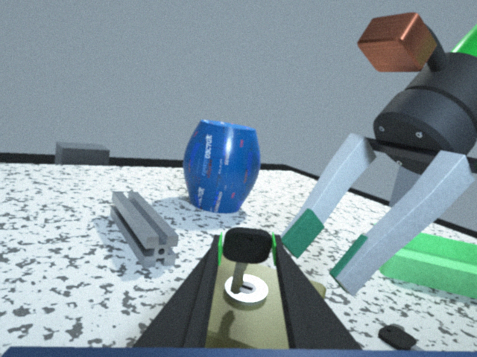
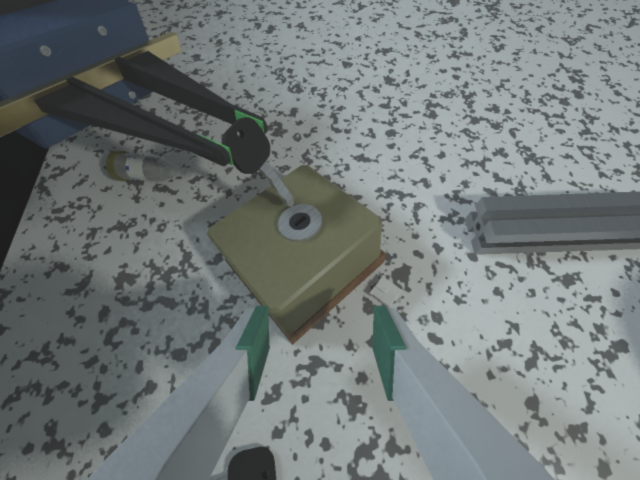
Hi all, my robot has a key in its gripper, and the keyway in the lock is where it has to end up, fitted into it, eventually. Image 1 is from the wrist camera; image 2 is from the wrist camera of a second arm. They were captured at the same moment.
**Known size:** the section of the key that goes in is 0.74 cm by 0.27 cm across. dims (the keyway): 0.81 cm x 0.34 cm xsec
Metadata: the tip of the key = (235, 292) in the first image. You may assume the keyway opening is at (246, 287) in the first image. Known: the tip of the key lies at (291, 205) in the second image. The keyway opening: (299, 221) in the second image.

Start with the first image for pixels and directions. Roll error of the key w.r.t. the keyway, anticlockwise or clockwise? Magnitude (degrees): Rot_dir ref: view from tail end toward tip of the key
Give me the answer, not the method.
anticlockwise, 21°

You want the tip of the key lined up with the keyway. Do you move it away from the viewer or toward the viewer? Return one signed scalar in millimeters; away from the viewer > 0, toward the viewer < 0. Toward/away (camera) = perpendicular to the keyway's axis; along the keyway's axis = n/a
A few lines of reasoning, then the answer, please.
The first image: tip at (235, 292), keyway at (246, 287)
The second image: tip at (291, 205), keyway at (299, 221)
Let g be the gap along the axis, d the offset away from the first image's camera, and s the offset to the right in the first image
s ≈ -6.1 mm
In the first image it looks -3.9 mm out along the axis: 0.8 g + 0.6 d + 0.01 s = -3.9
In the second image it looks 11.0 mm out along the axis: 0.63 g - 0.59 d - 0.5 s = 11.0
Solving: g = 2.9 mm, d = -10.3 mm
So: 10.3

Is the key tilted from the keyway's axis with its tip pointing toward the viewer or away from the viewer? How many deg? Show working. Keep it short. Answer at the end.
If it were straight, the key would be seen about 52° from end-on
It's seen about 32° from end-on
Its tail end leans 52 - 32 = 20° toward the viewer, so its tip points away from the viewer
So: away, 20°

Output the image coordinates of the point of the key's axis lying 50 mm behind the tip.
(248, 240)

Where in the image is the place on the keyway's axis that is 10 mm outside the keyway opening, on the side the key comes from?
(248, 274)

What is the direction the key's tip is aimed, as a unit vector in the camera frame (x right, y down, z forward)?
[-0.14, 0.74, 0.66]

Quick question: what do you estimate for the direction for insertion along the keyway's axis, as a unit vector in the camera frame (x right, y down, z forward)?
[-0.11, 0.93, 0.36]

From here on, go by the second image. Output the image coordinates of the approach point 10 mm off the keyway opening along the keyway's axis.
(296, 210)

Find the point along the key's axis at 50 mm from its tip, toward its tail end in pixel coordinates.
(241, 138)

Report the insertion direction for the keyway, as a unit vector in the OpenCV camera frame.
[0.13, 0.57, 0.81]

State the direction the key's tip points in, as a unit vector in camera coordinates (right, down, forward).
[0.44, 0.62, 0.65]

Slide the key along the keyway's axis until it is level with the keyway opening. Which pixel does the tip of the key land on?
(292, 208)

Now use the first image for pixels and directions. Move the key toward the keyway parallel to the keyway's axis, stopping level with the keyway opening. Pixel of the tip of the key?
(235, 296)
